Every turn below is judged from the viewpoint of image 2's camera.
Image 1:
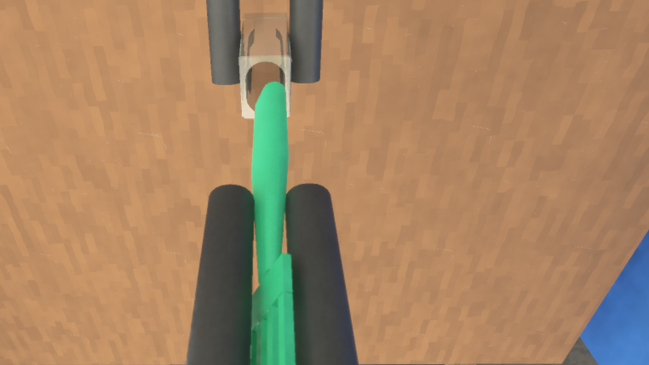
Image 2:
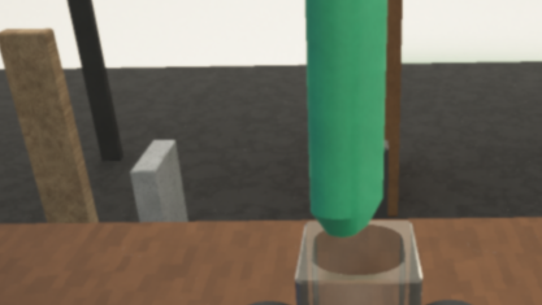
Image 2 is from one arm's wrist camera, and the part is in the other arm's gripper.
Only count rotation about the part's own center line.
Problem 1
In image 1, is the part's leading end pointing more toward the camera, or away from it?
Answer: away

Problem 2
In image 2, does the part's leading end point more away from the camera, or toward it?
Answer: away

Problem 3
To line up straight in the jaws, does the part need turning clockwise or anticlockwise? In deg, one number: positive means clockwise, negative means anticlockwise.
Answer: -25
